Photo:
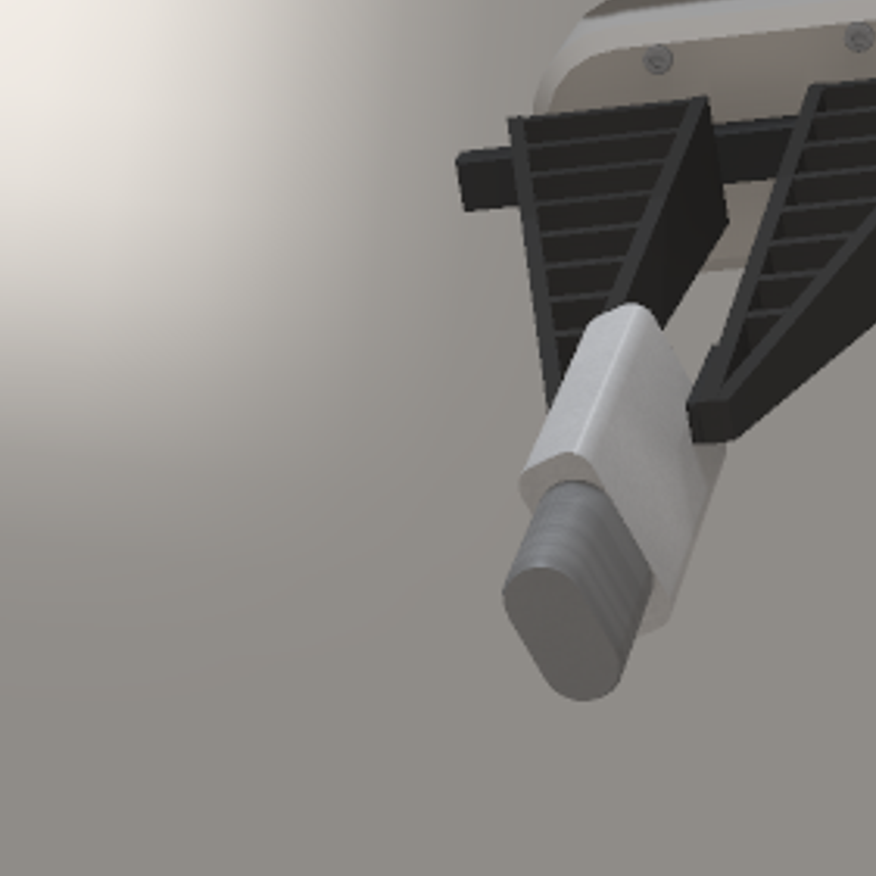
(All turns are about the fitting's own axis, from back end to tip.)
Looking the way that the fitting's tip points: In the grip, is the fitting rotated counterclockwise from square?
No
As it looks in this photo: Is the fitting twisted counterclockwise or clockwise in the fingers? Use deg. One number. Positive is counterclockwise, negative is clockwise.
20
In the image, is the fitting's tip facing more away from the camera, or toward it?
Toward
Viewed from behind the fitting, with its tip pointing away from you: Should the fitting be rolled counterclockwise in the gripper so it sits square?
Yes
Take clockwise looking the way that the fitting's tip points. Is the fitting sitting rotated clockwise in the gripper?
Yes
